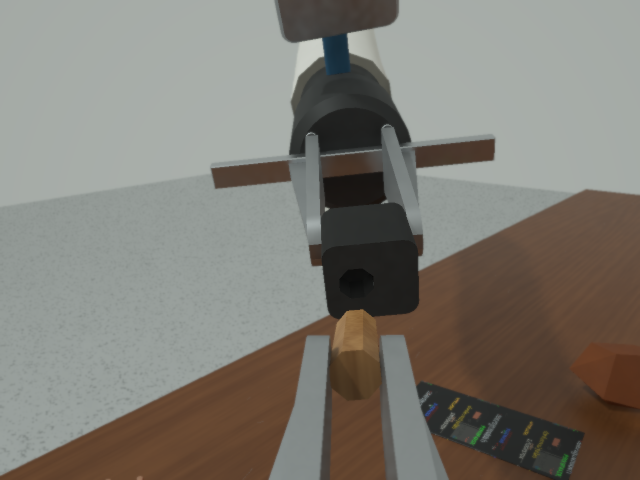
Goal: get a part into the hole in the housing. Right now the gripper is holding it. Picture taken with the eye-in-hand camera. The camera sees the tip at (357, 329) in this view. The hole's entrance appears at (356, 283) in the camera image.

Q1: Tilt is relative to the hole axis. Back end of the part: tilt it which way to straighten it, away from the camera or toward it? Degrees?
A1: Away from the camera, 23°
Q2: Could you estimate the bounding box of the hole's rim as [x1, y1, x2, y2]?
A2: [339, 268, 374, 298]
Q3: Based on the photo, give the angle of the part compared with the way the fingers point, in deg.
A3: 18
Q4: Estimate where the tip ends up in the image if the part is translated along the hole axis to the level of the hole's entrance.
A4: (351, 281)
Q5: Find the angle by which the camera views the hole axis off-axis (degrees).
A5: 33
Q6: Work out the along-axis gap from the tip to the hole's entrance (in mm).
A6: 22.6
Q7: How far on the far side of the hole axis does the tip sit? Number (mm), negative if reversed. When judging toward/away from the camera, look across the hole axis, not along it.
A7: -1.1
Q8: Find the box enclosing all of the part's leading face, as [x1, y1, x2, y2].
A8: [337, 309, 377, 348]
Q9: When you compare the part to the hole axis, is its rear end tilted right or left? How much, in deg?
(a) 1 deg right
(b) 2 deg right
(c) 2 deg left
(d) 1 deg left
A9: c
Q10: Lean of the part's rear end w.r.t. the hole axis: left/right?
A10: Left
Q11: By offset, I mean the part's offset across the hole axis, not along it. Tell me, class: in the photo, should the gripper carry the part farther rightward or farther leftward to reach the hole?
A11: It should carry it farther rightward.
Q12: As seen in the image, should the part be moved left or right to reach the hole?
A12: Right
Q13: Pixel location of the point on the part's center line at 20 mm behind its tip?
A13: (356, 353)
